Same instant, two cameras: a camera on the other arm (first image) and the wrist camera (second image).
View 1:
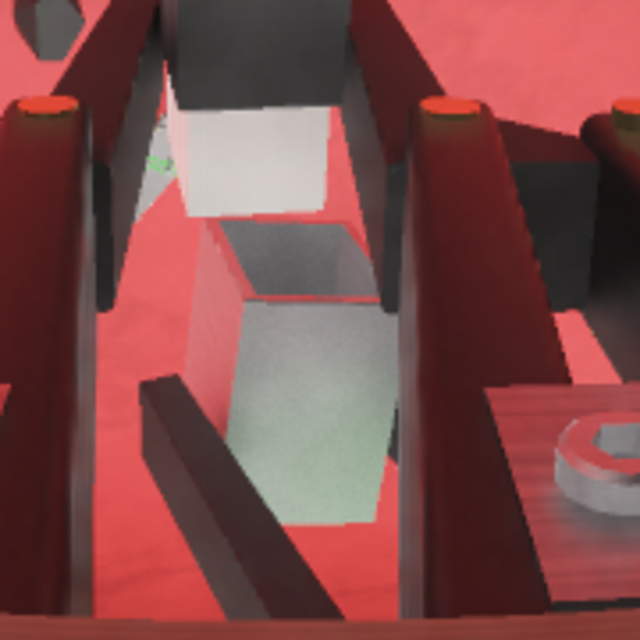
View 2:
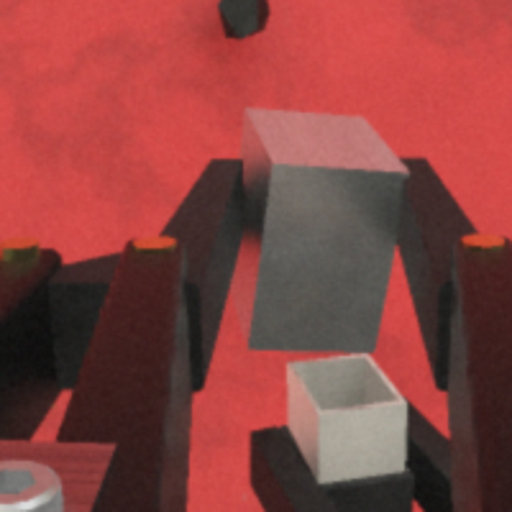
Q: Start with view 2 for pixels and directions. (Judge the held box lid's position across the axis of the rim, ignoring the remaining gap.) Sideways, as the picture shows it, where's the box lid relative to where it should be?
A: Too far left
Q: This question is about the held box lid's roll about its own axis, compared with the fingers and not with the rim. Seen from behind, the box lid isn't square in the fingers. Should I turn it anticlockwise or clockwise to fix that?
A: clockwise
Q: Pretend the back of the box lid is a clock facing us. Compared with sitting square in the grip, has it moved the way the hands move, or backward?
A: It has moved backward, 12°.
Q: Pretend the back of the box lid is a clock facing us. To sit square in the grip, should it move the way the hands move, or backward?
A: It should move the way the hands move, 12°.
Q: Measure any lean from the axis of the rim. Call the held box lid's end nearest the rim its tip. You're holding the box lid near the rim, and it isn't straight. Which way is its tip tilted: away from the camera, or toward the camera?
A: away
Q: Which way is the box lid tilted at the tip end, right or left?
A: Left
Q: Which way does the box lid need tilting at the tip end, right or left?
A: Right
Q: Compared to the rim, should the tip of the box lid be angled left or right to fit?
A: Right.
